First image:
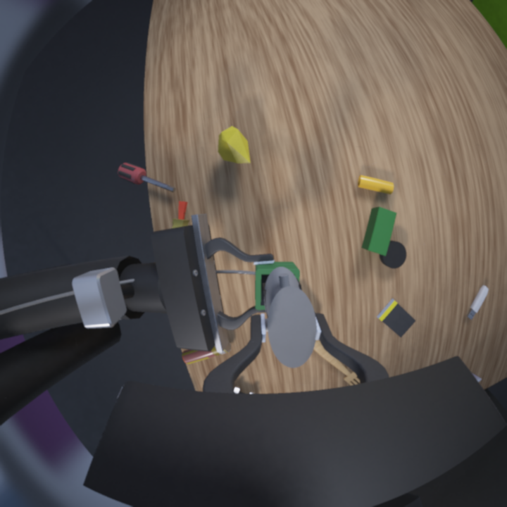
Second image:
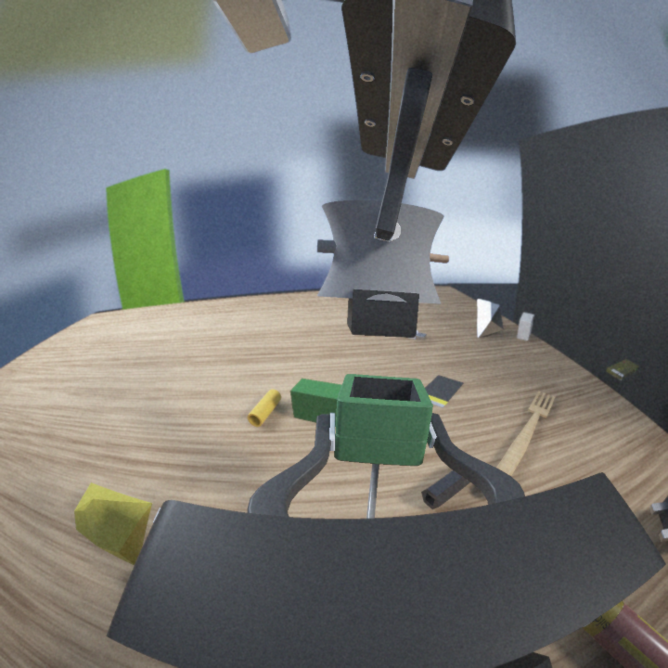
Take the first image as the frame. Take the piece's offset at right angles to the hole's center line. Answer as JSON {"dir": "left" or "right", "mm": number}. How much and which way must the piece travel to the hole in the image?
{"dir": "left", "mm": 1.4}

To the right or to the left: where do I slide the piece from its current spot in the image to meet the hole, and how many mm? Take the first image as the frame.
To the left, 1.4 mm

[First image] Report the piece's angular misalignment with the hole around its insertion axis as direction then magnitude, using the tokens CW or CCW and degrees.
CCW 9

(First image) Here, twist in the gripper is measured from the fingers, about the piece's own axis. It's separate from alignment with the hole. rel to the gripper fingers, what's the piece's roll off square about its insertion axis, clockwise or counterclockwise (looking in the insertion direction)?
counterclockwise

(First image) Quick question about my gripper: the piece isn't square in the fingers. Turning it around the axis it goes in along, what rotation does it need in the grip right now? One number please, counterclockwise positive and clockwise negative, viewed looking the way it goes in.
-9°

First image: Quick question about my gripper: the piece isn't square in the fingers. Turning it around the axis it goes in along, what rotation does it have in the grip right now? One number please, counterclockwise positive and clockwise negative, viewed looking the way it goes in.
9°

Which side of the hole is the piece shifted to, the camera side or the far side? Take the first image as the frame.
The camera side, 3.7 mm.

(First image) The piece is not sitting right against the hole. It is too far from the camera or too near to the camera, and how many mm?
Too near to the camera, by 3.7 mm.

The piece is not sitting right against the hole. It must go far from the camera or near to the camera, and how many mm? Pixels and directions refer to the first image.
Far from the camera, by 3.7 mm.
